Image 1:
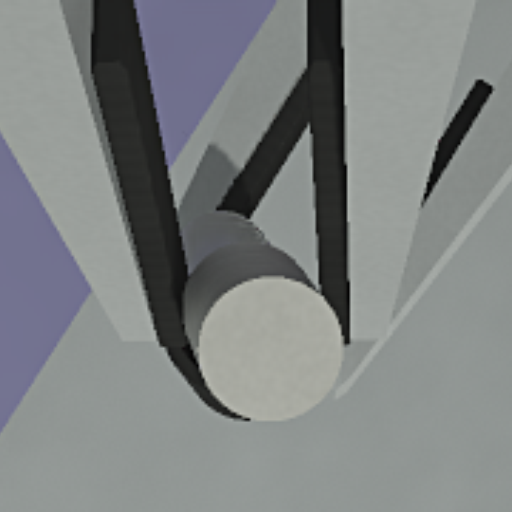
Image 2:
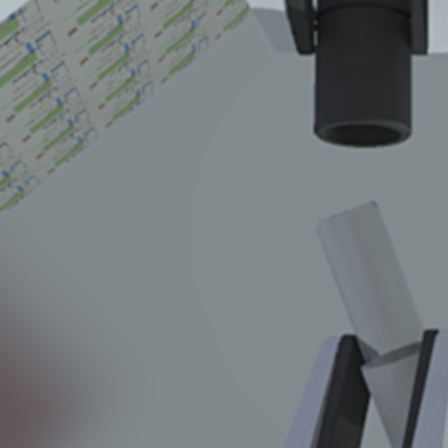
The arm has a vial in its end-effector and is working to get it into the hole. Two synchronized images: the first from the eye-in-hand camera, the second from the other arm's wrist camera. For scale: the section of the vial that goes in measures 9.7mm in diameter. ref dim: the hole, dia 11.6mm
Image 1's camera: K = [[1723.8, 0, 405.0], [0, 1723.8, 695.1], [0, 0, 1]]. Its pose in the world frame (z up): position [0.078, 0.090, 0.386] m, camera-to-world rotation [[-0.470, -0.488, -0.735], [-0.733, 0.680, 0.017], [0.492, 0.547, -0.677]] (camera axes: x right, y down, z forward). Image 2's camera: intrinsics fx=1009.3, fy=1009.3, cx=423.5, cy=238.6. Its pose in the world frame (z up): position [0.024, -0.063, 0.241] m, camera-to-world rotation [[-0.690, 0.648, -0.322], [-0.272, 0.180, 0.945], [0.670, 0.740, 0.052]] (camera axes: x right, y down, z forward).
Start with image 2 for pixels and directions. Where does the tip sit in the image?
(345, 211)

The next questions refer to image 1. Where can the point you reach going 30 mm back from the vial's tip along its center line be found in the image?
(260, 330)

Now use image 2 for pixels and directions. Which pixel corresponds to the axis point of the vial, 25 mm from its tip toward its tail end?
(405, 372)

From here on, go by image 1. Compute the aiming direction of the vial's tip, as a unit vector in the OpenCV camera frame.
[-0.20, -0.42, 0.88]

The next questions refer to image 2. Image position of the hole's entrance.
(362, 135)

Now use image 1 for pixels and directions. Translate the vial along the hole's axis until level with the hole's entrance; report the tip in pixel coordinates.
(230, 282)

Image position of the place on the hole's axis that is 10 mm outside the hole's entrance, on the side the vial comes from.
(222, 307)

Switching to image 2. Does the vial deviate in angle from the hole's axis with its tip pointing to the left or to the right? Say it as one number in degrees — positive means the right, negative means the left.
-21

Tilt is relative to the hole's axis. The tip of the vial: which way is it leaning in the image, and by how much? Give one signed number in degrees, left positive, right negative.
21°

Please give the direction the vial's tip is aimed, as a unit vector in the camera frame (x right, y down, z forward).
[-0.35, -0.94, -0.05]

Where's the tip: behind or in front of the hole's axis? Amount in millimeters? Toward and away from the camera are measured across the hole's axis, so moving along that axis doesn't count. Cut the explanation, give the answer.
in front, 4 mm

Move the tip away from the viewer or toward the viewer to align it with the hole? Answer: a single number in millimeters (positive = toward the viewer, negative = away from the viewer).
-4

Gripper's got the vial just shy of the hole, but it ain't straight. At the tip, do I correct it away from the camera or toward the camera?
Away

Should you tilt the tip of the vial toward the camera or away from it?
away

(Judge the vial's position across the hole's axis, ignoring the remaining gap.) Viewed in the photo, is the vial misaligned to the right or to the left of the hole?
Left

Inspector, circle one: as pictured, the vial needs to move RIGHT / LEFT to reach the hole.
Right

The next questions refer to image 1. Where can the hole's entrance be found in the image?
(230, 323)

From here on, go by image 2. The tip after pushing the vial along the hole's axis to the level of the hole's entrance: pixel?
(346, 128)

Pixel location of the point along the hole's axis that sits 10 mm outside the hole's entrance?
(362, 200)

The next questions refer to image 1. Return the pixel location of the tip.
(220, 259)
